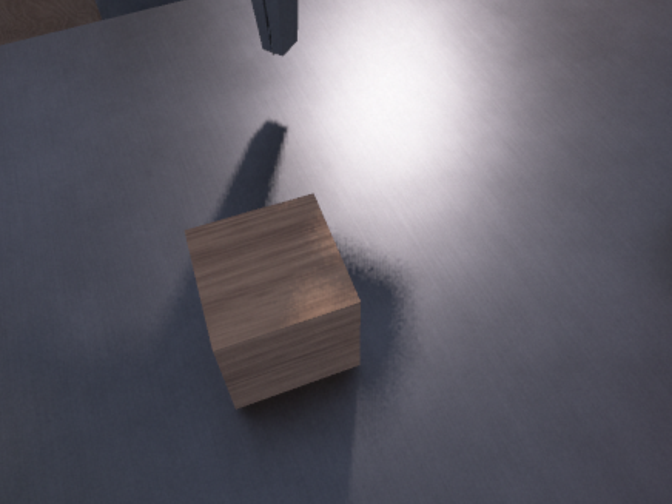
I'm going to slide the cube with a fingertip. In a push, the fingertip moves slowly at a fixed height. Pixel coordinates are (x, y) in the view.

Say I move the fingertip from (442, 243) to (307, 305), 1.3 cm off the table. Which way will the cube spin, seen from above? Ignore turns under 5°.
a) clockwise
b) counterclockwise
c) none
c
